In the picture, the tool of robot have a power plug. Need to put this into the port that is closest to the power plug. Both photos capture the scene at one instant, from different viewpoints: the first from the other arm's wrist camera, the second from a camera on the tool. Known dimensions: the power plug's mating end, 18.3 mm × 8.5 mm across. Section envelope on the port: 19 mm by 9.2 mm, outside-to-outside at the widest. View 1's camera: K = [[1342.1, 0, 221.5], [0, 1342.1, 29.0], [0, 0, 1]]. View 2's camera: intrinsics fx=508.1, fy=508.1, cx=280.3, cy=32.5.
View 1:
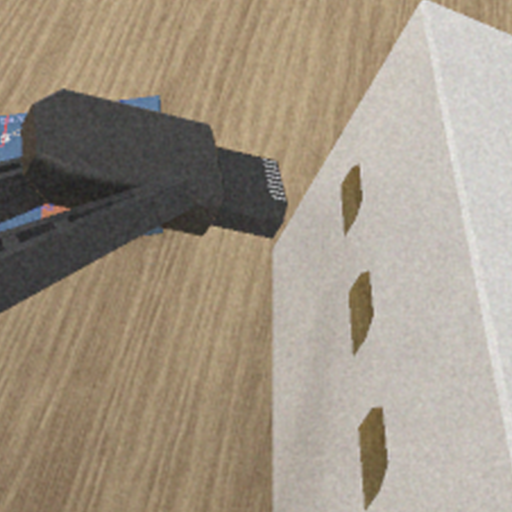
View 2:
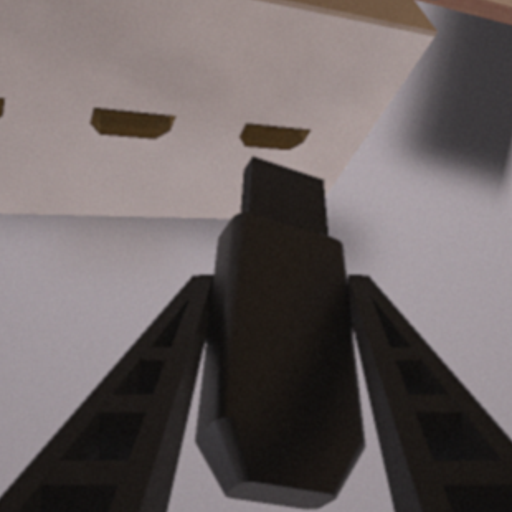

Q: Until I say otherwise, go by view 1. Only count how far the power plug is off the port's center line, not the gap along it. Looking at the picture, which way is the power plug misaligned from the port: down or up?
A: Down

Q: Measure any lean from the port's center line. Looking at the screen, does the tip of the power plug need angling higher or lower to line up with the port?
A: Lower

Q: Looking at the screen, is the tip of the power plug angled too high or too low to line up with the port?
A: Too high

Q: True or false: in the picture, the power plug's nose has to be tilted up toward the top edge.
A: False

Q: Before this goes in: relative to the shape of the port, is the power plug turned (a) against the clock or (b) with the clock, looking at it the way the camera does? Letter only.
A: b

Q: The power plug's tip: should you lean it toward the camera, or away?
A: toward

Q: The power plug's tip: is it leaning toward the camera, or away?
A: away
